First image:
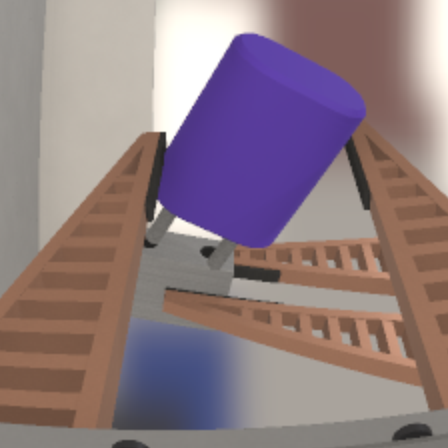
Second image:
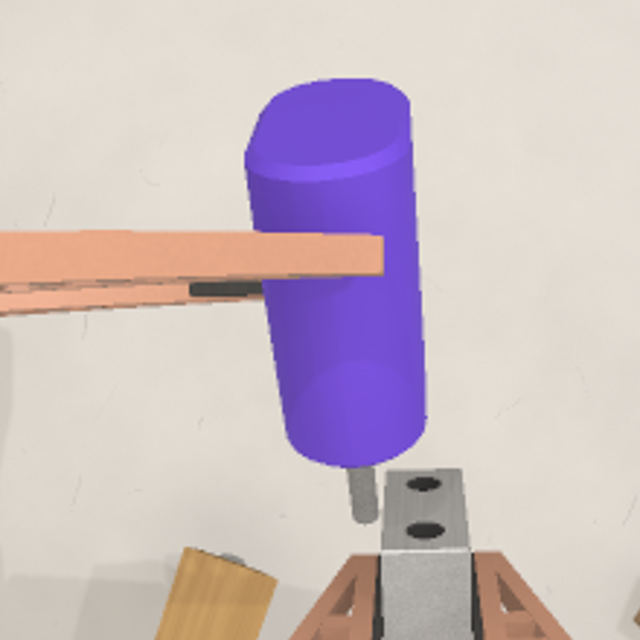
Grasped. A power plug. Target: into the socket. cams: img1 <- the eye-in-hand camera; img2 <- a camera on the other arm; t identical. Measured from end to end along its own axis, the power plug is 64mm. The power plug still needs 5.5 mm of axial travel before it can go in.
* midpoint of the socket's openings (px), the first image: (179, 247)
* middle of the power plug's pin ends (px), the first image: (182, 252)
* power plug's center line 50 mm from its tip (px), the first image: (274, 117)
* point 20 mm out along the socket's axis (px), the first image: (190, 192)
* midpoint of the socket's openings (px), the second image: (424, 505)
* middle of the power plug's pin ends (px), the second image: (367, 479)
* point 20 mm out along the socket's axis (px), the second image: (422, 396)
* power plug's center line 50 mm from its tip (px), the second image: (339, 211)
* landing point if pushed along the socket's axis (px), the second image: (369, 508)
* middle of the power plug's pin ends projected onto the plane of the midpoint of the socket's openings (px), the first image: (179, 267)

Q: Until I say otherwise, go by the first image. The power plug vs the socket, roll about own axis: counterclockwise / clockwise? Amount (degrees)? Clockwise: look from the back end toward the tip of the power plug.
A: 0 deg

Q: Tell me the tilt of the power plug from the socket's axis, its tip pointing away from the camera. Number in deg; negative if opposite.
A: 1

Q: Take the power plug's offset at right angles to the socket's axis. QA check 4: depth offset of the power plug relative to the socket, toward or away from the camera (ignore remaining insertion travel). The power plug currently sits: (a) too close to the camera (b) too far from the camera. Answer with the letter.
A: a

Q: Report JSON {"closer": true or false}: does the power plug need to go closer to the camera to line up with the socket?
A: {"closer": false}

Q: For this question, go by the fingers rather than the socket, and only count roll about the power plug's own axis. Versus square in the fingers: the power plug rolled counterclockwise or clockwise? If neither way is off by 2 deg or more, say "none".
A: none

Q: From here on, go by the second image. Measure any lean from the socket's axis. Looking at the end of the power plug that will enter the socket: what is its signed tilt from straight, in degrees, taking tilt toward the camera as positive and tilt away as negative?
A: -17°

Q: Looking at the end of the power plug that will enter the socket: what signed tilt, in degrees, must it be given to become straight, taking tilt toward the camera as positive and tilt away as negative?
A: 17°
